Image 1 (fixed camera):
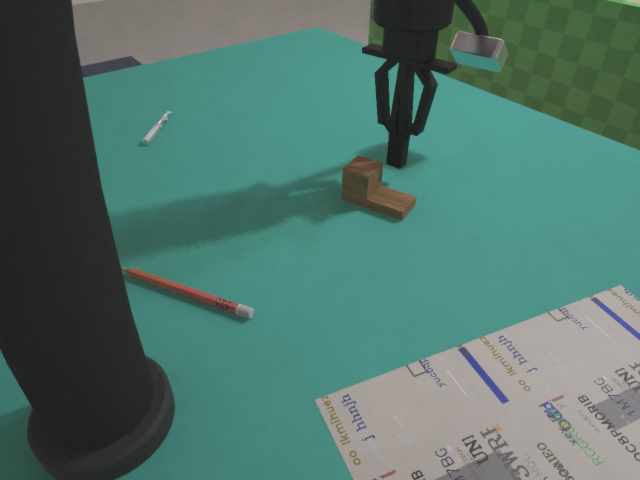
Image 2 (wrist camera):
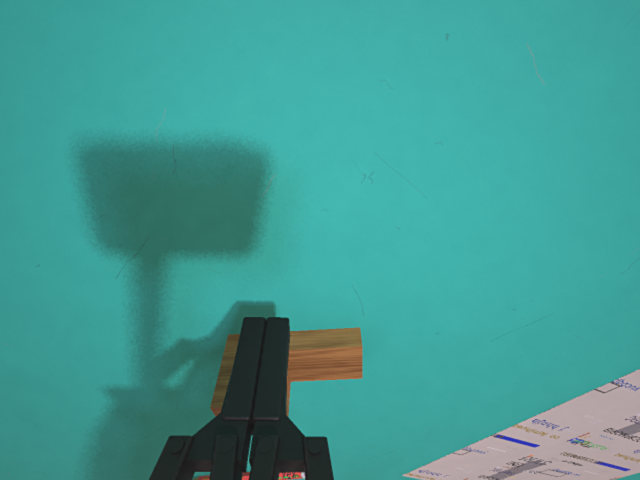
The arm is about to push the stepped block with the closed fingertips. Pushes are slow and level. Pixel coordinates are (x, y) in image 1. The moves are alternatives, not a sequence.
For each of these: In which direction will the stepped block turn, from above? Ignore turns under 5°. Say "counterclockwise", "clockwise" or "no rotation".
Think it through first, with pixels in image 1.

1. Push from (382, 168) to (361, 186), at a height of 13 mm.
Center of mass: (370, 187)
Looking along the push, its line passes 11 mm right of the center of mass.
Pushing on the right turns it counterclockwise.
Answer: counterclockwise

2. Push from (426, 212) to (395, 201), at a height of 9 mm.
Center of mass: (370, 187)
The line of the push goes through the center of mass.
That leaves almost no lever to turn it.
Answer: no rotation

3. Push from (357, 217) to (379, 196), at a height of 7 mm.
Center of mass: (370, 187)
Looking along the push, its line passes 11 mm right of the center of mass.
Pushing on the right turns it counterclockwise.
Answer: counterclockwise

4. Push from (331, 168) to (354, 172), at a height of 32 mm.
Center of mass: (370, 187)
The line of the push goes through the center of mass.
That leaves almost no lever to turn it.
Answer: no rotation
